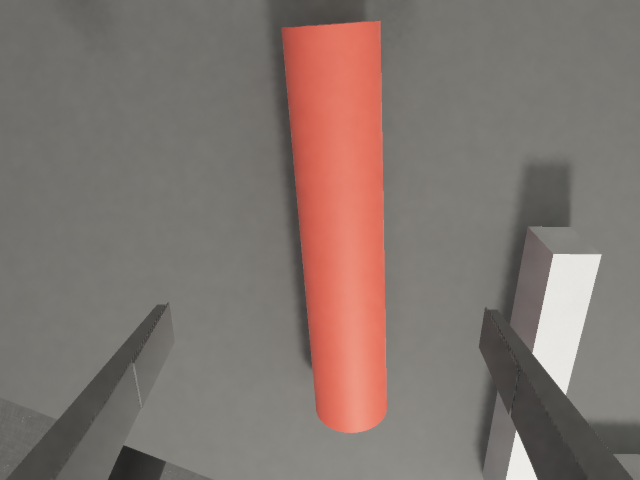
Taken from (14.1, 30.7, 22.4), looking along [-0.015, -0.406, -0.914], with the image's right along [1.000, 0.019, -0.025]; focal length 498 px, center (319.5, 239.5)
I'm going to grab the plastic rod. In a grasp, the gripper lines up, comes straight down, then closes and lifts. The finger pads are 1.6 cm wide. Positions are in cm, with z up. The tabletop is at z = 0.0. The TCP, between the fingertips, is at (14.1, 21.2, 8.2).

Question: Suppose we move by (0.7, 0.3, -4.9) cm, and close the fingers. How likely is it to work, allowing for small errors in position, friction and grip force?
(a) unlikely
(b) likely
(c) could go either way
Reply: a
